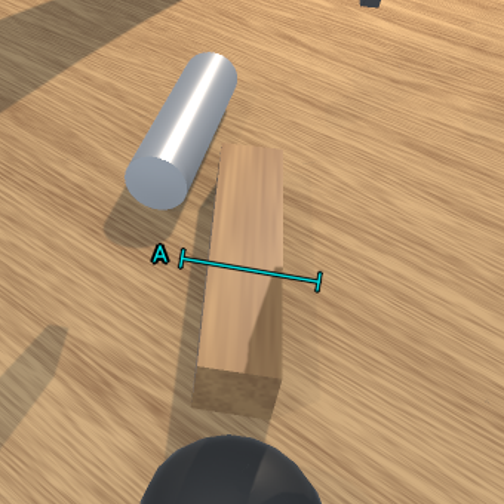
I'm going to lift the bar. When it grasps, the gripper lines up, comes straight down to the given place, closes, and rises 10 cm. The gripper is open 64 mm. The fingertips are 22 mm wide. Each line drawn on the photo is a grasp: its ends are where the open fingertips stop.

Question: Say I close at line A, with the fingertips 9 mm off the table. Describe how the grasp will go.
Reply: It's held firmly, and lifts cleanly.
